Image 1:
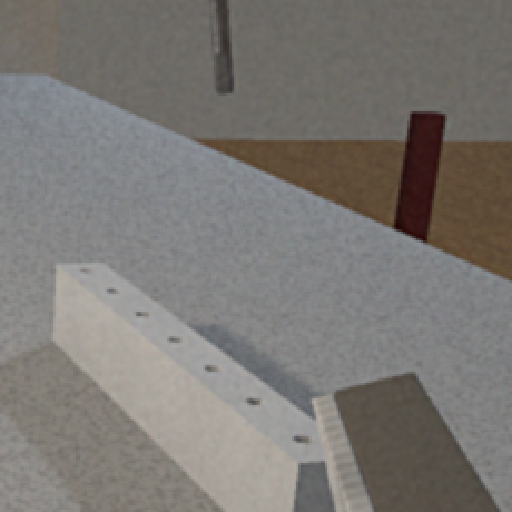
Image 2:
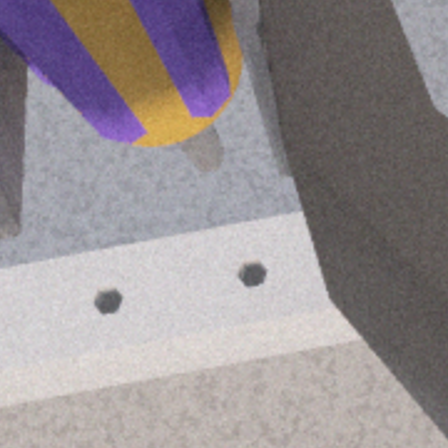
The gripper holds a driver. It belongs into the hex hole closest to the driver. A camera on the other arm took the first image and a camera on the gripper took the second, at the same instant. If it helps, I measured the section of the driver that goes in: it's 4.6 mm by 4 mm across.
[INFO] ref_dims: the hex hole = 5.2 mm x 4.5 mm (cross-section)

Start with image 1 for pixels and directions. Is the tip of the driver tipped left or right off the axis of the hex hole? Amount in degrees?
Right, 9°
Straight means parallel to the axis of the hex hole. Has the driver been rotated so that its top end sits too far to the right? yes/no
no
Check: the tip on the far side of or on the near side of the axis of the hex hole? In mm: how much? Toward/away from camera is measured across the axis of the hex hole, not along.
Near side, 1.6 mm
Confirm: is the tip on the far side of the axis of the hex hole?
No
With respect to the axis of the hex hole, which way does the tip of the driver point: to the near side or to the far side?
Far side
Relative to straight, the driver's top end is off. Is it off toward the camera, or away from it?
toward
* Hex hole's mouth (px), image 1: (213, 368)
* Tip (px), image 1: (224, 92)
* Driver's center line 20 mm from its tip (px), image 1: (219, 8)
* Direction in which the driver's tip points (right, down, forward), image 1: [0.11, 0.91, 0.41]
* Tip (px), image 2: (207, 155)
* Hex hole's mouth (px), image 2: (252, 272)
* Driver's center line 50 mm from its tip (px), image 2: (162, 73)
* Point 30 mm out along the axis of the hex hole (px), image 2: (235, 220)
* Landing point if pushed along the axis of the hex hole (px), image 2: (255, 297)
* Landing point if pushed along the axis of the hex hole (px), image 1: (198, 369)
